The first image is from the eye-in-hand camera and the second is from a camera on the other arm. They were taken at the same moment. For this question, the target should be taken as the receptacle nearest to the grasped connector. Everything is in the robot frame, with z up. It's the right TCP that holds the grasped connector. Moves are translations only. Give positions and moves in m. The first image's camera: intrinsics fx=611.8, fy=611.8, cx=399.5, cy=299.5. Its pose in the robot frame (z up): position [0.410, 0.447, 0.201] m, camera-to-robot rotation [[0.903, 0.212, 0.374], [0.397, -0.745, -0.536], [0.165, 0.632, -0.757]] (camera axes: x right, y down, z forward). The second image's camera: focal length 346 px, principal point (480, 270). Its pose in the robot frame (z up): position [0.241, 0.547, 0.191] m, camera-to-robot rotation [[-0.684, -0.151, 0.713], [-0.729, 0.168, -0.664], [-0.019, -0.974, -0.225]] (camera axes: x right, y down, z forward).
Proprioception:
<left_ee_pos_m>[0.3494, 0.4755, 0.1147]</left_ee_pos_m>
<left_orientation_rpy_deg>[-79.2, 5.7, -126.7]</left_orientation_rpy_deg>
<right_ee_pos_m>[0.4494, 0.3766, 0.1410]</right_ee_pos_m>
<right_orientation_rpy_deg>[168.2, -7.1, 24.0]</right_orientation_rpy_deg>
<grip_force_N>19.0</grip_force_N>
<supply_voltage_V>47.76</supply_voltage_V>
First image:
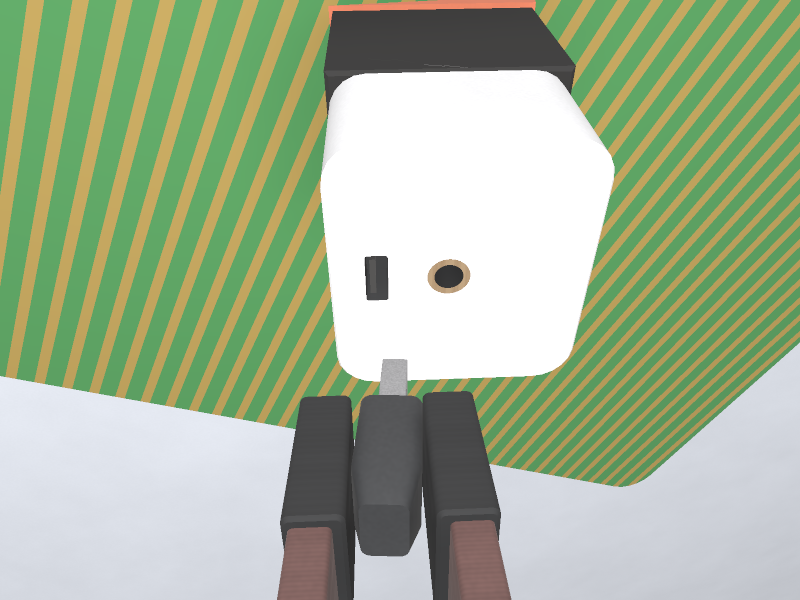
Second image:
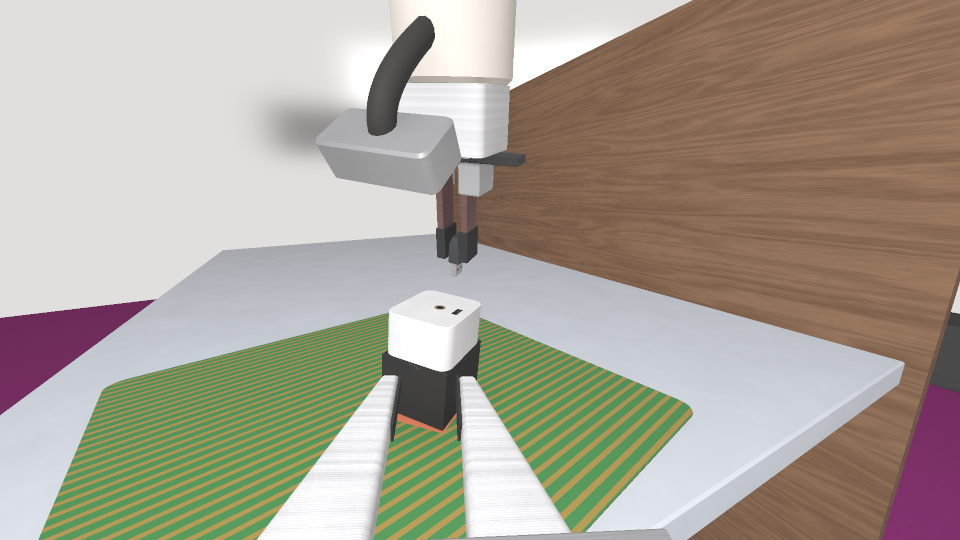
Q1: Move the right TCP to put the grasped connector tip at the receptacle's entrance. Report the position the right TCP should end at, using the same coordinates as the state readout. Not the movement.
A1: [0.4508, 0.3762, 0.1076]
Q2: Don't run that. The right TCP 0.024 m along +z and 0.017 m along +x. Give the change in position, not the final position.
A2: [0.0170, 0.0000, 0.0240]
